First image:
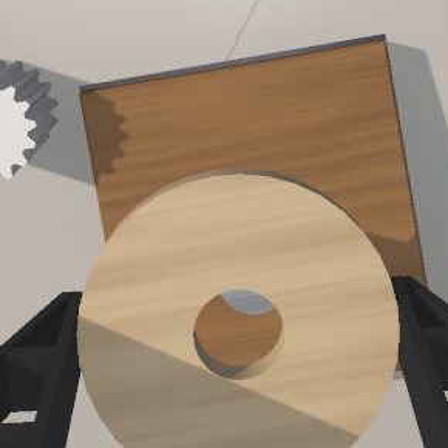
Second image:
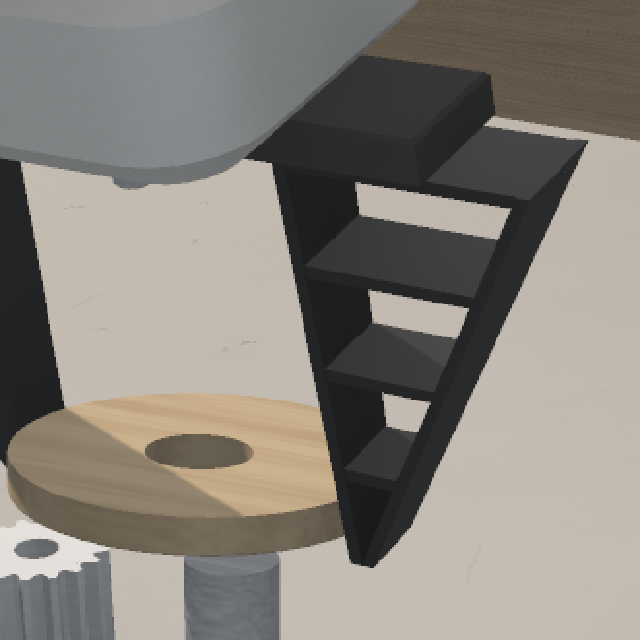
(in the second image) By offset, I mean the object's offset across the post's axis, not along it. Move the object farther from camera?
Yes
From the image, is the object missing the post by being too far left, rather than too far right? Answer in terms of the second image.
Yes
